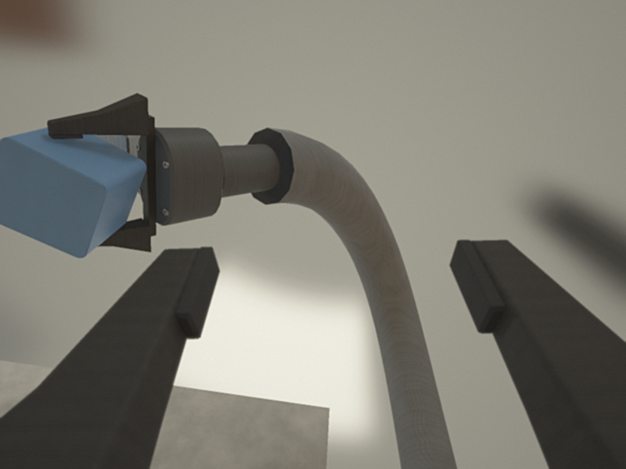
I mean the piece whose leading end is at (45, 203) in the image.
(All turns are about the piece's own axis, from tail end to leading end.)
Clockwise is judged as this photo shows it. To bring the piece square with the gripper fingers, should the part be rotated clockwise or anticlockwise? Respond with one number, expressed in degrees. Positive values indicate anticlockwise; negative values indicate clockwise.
19.5

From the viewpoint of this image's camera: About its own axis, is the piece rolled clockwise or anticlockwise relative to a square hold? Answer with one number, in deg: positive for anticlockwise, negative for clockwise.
-19.5
